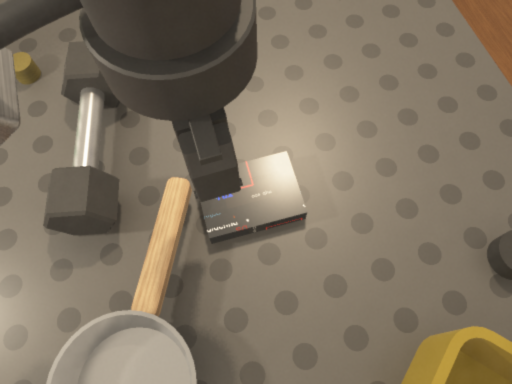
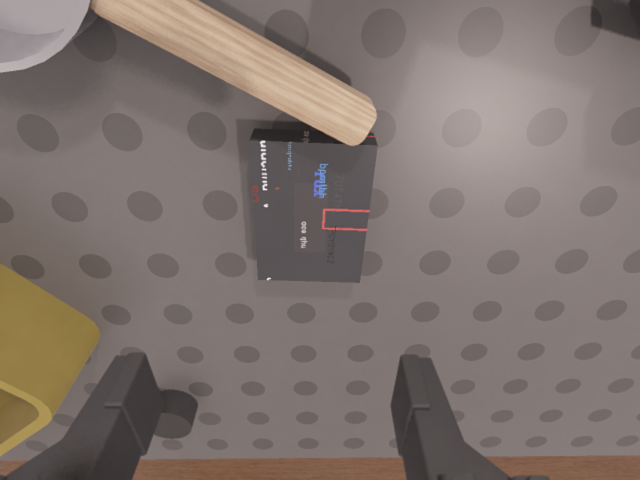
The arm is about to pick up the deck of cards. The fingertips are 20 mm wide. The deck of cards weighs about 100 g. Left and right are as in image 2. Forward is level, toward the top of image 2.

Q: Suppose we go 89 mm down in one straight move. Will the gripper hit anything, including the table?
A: No.
